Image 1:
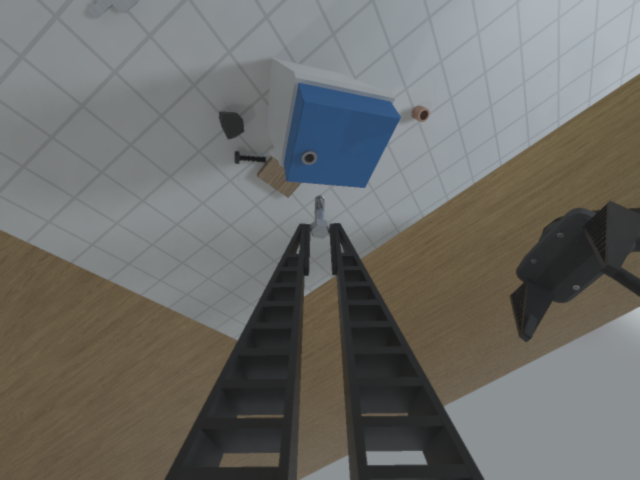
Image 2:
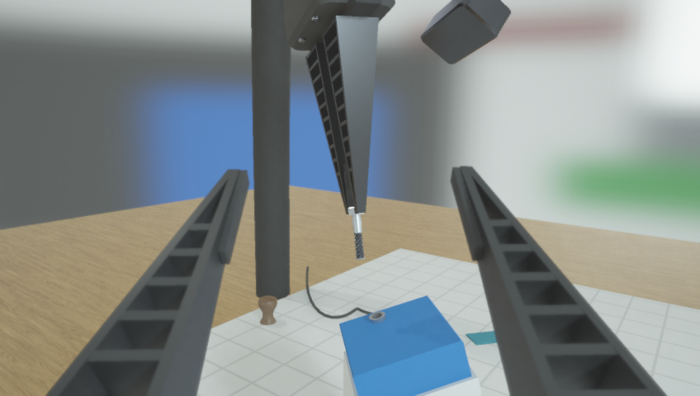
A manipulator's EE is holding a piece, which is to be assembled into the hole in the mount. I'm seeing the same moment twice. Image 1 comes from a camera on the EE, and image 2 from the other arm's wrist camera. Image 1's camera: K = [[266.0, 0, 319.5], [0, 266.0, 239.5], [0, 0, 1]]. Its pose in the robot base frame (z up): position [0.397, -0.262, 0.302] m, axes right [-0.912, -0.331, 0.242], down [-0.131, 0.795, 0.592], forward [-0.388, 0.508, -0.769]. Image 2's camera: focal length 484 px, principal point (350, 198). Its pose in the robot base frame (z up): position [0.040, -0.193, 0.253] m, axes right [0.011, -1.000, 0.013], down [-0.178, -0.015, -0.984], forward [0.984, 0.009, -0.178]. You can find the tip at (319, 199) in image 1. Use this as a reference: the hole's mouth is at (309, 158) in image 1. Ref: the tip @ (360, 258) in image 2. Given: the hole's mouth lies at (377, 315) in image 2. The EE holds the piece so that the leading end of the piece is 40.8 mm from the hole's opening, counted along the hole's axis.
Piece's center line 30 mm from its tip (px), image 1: (319, 228)
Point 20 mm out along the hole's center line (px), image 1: (314, 176)
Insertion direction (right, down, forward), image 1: [-0.18, -0.80, 0.58]
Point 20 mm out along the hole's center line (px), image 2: (369, 288)
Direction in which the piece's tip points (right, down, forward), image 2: [0.10, 0.99, -0.03]
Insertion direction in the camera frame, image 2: [0.27, 0.94, 0.21]
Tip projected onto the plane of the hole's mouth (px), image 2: (376, 315)
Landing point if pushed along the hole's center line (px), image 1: (309, 158)
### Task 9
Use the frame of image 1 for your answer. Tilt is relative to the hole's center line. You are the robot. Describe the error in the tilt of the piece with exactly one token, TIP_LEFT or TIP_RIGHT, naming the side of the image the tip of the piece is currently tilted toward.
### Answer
TIP_RIGHT
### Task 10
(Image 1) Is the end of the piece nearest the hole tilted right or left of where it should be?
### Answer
right
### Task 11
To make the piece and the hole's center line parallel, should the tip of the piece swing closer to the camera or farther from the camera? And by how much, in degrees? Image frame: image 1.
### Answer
Closer, 16°
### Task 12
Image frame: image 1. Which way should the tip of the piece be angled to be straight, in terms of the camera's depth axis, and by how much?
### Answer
Toward the camera, 16°
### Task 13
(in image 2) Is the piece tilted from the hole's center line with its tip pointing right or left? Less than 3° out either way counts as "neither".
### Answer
Left
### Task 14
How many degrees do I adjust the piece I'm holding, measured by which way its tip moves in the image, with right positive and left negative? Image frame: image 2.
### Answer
10°
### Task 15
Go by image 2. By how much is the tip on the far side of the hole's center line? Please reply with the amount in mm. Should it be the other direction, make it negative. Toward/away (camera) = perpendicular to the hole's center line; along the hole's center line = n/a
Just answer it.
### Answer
0
